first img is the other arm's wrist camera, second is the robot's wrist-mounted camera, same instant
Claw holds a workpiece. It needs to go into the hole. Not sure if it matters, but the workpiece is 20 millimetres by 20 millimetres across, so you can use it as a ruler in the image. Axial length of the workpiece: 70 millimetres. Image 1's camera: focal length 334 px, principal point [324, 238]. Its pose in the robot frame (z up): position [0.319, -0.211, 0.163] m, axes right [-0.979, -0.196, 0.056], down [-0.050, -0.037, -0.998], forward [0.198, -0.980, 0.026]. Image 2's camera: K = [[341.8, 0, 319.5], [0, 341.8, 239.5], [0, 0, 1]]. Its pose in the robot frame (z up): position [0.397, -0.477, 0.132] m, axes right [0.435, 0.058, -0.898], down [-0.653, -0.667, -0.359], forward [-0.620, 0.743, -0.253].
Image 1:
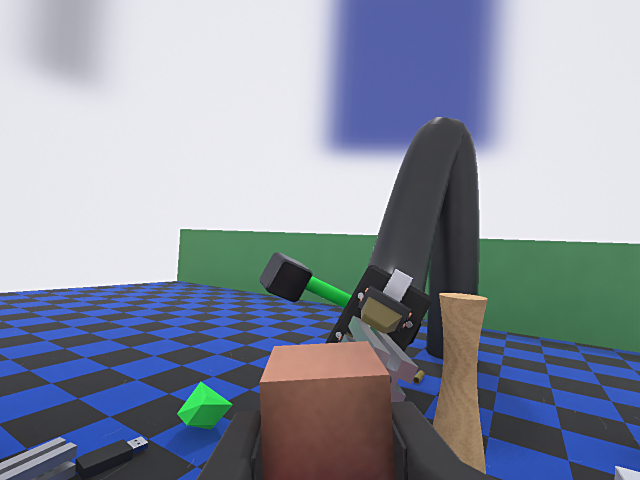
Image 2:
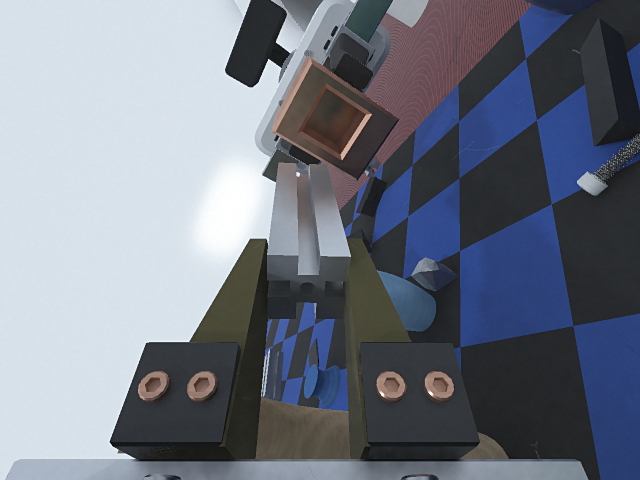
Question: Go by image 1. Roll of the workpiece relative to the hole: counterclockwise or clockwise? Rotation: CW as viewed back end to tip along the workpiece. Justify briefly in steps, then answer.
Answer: Across its tip, its midline runs from [376, 402] to [396, 357]
Matched to the hole, that would run from [387, 404] to [385, 355]
So it's rolled about 28° counterclockwise
Answer: counterclockwise
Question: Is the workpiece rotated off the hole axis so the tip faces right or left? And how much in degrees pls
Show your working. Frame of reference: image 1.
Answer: Tip at [386, 379]
50 mm back along its center line: [366, 346]
If it were straight, that would be at [366, 346]
The difference has a component of 0.0 px left
At about 1.78 px/mm, that's 0.0 / 1.78 = 0.0 mm
Its back end leans asin(0.0 / 50) = 0° that way
Answer: 0°
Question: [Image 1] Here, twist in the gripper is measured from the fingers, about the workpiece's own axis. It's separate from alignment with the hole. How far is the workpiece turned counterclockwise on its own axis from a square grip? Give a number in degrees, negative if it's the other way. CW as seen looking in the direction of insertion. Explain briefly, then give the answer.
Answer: Across its tip, its midline runs from [376, 402] to [396, 357]
Square in the fingers, that would run from [375, 401] to [398, 357]
So it's rolled about 4° clockwise
Answer: -4
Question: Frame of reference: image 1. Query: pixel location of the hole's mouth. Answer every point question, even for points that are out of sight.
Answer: [322, 403]
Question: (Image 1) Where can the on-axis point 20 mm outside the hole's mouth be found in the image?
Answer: [320, 382]
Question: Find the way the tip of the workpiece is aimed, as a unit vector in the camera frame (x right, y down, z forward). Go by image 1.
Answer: [0.04, -0.05, -1.00]
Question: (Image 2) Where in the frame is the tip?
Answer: [301, 186]
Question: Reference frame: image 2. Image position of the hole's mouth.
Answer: [334, 123]
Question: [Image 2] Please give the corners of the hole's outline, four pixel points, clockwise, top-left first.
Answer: [326, 88], [366, 115], [340, 155], [301, 132]
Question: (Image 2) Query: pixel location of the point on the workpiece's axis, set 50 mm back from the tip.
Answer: [305, 246]
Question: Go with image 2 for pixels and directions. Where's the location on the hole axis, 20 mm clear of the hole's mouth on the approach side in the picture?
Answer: [339, 134]
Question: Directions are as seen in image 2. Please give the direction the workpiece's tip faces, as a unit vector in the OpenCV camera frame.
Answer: [-0.07, -0.50, 0.86]
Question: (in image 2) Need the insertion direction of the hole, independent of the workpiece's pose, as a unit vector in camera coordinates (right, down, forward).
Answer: [-0.07, -0.50, 0.86]
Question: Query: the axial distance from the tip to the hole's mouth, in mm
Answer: 15.9 mm
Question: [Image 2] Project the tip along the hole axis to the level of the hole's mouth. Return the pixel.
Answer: [301, 173]
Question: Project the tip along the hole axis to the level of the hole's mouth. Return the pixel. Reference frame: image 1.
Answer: [396, 396]
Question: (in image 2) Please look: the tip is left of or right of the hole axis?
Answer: left
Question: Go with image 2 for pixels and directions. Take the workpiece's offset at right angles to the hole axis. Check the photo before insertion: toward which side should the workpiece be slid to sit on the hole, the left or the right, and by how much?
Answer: The right, 19.5 mm
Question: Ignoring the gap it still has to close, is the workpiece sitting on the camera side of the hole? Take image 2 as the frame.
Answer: No
